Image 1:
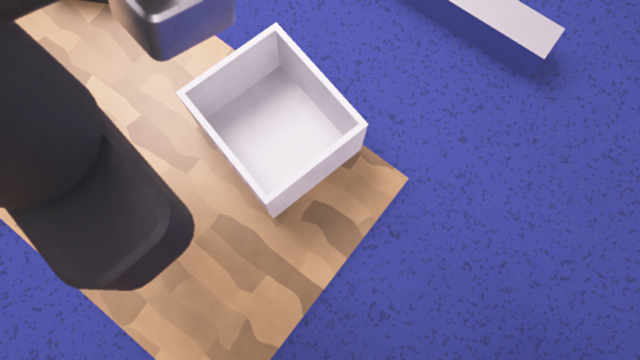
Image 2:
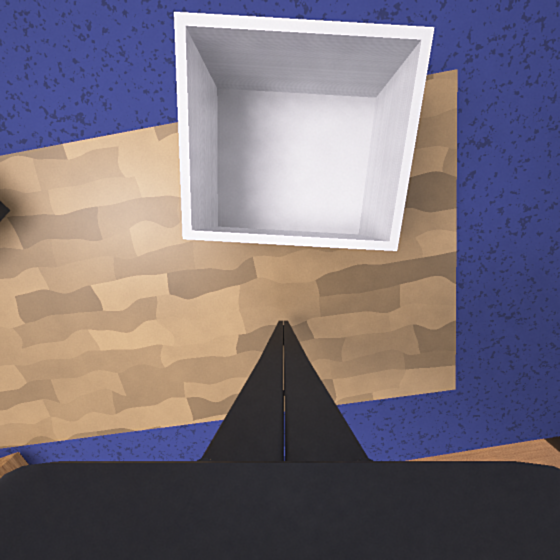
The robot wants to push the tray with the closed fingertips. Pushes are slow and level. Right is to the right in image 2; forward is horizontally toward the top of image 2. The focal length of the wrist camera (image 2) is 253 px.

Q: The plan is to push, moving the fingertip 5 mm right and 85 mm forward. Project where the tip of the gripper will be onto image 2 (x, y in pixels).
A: (292, 188)

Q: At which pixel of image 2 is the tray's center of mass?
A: (293, 159)

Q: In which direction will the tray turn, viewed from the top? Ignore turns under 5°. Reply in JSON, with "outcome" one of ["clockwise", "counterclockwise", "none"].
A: {"outcome": "none"}
